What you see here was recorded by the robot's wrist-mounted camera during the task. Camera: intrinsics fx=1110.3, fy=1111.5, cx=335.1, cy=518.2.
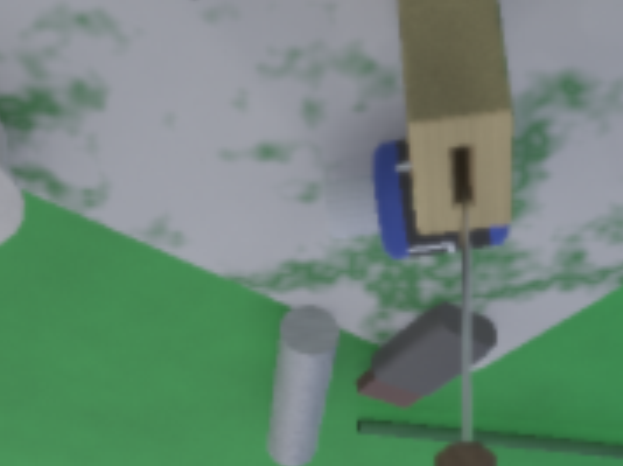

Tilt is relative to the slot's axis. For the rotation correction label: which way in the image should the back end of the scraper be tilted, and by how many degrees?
Right, 5°
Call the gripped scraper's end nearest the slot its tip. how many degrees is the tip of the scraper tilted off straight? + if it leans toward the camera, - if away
+4°
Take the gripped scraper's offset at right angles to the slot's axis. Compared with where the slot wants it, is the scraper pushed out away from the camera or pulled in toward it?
Pushed out
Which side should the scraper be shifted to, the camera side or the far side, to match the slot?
The camera side, 5 mm.
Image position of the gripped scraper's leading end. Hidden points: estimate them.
[465, 200]
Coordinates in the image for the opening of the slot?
[463, 178]
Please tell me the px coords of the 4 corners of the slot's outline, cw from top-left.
[452, 150], [470, 148], [472, 204], [455, 206]
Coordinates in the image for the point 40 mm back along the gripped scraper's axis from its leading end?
[467, 406]
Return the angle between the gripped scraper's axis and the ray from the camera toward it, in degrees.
55 degrees
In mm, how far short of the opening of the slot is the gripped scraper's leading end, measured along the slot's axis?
0 mm
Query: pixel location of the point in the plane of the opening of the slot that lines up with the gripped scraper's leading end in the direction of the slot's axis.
[465, 198]
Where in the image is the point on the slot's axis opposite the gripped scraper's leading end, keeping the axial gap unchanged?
[463, 180]
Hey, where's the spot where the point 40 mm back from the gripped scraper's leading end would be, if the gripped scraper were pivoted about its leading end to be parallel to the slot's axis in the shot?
[486, 397]
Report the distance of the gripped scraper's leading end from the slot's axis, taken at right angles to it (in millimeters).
5 mm
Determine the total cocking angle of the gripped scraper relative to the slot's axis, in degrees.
6 degrees
